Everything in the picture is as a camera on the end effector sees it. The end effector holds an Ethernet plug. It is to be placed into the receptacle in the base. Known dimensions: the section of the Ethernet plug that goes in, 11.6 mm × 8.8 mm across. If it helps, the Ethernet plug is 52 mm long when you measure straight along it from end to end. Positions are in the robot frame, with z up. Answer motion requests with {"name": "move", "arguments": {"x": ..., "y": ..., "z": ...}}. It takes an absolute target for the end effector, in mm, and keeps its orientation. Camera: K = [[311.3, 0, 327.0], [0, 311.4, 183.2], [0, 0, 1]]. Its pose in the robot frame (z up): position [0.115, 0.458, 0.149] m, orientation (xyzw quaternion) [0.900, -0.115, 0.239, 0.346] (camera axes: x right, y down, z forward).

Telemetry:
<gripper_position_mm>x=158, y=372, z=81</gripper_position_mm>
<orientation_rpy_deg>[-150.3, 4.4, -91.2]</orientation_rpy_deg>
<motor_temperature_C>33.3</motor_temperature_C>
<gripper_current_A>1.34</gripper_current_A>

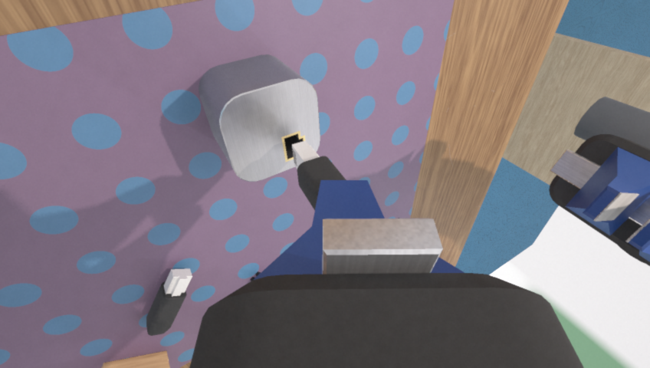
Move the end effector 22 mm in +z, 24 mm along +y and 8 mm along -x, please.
{"name": "move", "arguments": {"x": 150, "y": 396, "z": 103}}

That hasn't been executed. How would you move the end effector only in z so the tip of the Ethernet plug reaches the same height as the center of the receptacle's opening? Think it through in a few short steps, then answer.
Now at x=158, y=372, z=81
Move by x=0, y=0, z=-9
x: 158 + 0 = 158
y: 372 + 0 = 372
z: 81 - 9 = 72
So: {"name": "move", "arguments": {"x": 158, "y": 372, "z": 72}}
